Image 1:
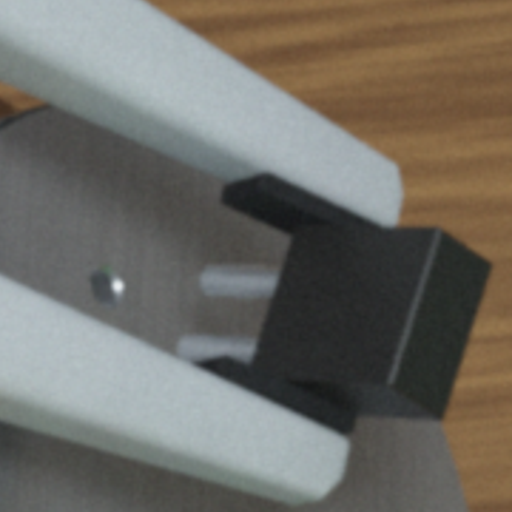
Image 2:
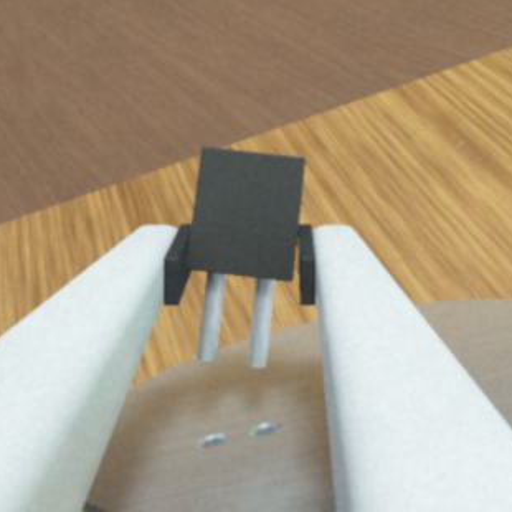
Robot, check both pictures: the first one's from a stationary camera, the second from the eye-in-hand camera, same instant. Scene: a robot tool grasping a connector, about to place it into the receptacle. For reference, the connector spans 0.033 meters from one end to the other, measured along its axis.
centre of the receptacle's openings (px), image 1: (103, 320)
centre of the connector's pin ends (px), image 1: (199, 315)
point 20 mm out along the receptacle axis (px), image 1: (252, 271)
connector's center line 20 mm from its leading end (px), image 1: (344, 320)
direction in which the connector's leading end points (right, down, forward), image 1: [-0.58, -0.04, 0.81]
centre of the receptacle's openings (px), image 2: (239, 434)
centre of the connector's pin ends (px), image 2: (230, 361)
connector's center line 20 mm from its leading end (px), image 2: (246, 231)
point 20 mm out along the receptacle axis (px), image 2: (216, 295)
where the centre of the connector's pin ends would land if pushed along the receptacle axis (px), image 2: (240, 423)
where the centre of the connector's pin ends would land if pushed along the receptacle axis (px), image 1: (133, 337)

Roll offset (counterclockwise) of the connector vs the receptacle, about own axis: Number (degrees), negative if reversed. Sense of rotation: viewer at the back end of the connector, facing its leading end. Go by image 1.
-2.5

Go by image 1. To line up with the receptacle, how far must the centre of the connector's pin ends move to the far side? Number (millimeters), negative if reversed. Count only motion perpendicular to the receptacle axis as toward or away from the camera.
-3.8

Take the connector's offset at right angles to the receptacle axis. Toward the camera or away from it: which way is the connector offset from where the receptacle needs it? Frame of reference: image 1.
Away

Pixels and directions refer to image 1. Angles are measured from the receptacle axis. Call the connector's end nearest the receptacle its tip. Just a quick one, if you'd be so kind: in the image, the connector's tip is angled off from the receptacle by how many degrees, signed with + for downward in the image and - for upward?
-14.5°

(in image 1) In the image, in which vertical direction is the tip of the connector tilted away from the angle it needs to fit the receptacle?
Up

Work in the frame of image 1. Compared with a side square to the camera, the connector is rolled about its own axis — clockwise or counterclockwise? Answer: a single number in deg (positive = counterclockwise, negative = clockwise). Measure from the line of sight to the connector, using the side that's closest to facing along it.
-22.4

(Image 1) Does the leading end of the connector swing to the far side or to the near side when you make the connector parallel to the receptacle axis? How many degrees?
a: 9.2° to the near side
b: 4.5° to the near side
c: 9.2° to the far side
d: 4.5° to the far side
a
